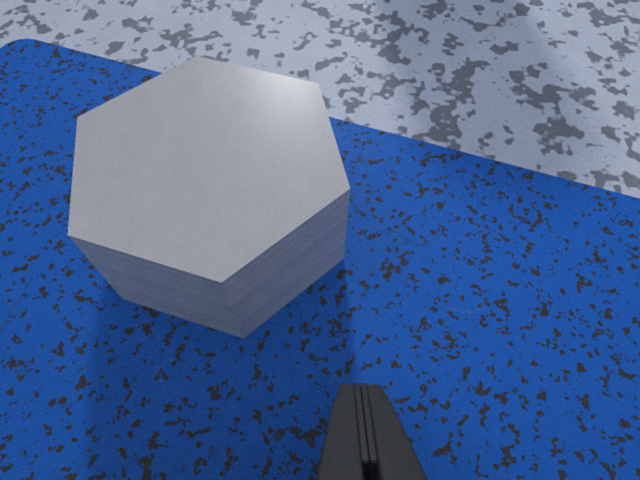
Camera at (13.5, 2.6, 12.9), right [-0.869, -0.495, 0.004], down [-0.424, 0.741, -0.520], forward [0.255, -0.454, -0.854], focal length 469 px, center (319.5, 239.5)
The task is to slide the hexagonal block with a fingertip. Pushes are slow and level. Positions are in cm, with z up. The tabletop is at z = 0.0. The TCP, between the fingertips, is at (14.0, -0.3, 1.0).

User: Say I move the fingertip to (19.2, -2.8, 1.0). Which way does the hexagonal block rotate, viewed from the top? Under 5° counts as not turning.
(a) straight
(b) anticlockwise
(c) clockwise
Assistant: a

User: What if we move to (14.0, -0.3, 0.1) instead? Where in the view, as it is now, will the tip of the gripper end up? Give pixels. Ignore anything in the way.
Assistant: (356, 405)

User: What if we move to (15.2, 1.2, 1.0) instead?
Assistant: (285, 423)

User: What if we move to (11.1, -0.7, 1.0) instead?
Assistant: (477, 441)

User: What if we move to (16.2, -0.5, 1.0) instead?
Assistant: (288, 345)
